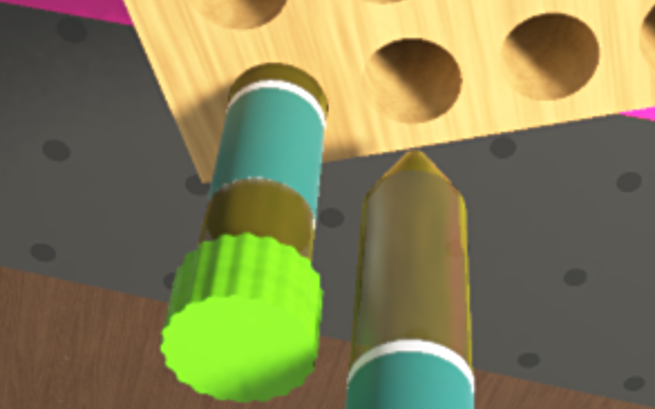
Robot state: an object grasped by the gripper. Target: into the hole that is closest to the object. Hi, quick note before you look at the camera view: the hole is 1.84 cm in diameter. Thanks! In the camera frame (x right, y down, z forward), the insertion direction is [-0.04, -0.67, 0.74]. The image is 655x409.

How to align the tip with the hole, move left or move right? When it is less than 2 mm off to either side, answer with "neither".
neither
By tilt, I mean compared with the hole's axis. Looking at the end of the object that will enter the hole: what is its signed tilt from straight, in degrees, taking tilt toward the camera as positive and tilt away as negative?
-2°
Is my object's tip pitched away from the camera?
Yes.
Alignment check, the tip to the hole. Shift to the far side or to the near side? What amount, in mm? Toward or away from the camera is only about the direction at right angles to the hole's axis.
near side, 8.8 mm
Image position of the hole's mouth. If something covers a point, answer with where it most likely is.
(412, 82)
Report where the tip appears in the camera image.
(414, 160)
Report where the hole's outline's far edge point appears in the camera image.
(412, 123)
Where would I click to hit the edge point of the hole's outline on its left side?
(362, 82)
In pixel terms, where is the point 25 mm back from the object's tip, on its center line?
(413, 246)
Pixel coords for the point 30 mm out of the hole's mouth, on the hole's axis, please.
(412, 180)
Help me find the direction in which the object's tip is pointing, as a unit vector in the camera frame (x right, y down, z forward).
[-0.02, -0.65, 0.76]
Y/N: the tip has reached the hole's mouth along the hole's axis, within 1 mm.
no
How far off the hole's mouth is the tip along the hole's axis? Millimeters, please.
12.3 mm
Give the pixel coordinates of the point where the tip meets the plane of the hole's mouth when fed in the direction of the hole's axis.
(414, 122)
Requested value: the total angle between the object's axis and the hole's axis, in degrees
2°
